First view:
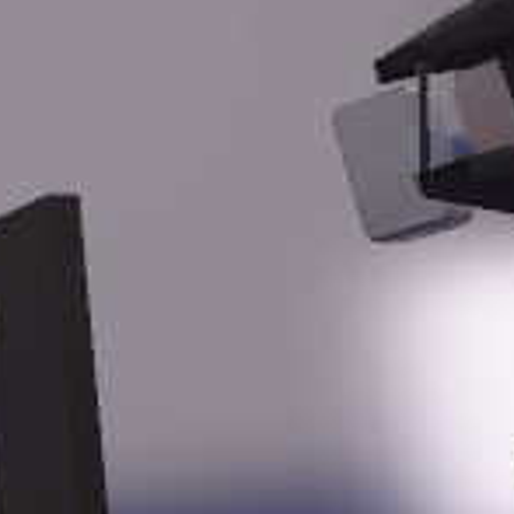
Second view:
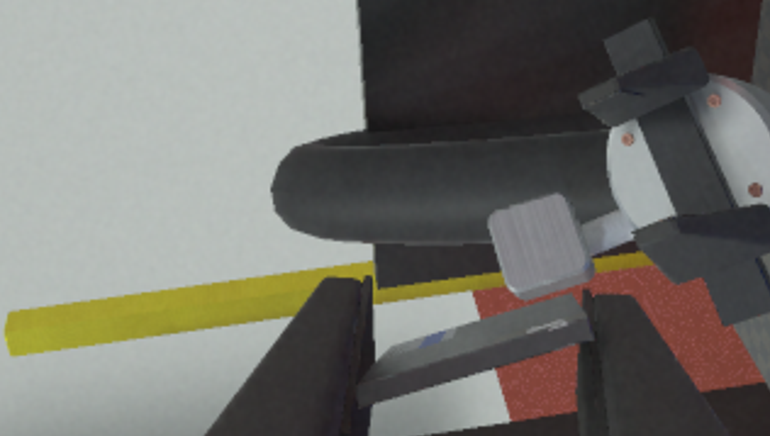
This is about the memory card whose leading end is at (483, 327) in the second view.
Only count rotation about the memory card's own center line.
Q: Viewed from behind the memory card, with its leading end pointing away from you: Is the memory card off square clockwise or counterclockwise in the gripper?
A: Counterclockwise
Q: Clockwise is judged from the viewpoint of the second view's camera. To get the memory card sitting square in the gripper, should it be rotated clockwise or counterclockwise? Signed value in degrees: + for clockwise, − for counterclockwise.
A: 19
